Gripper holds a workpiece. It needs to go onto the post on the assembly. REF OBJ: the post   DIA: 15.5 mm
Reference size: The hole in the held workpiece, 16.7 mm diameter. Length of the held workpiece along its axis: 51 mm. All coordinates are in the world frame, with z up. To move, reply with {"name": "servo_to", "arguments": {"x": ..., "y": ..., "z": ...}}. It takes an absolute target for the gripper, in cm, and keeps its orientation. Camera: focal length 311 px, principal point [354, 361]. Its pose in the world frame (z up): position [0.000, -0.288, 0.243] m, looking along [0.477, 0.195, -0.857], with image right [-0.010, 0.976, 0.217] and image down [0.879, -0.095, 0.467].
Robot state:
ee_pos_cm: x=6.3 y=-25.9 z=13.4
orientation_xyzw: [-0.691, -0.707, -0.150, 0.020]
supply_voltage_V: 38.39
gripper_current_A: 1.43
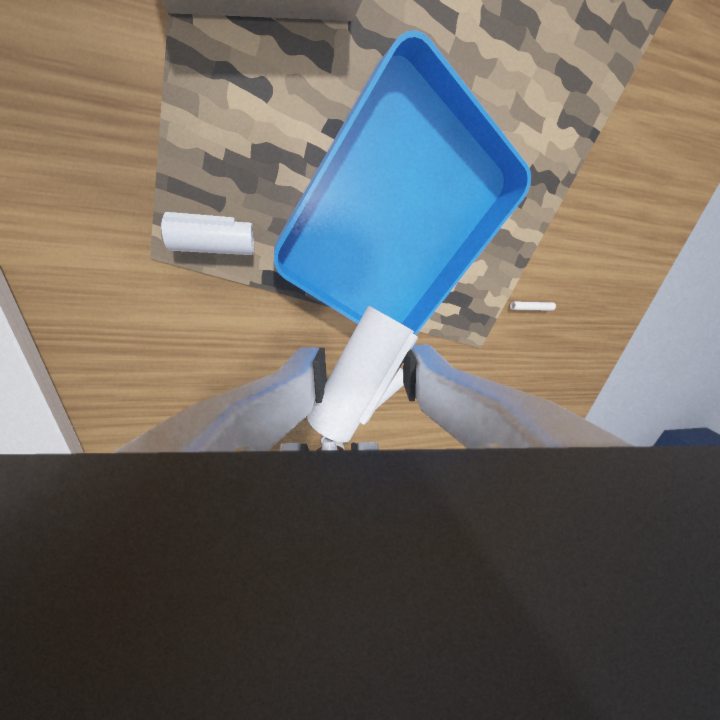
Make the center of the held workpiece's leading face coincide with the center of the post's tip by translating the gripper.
{"name": "servo_to", "arguments": {"x": 6.9, "y": -25.9, "z": 13.5}}

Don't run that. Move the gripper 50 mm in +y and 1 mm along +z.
{"name": "servo_to", "arguments": {"x": 6.3, "y": -20.9, "z": 13.5}}
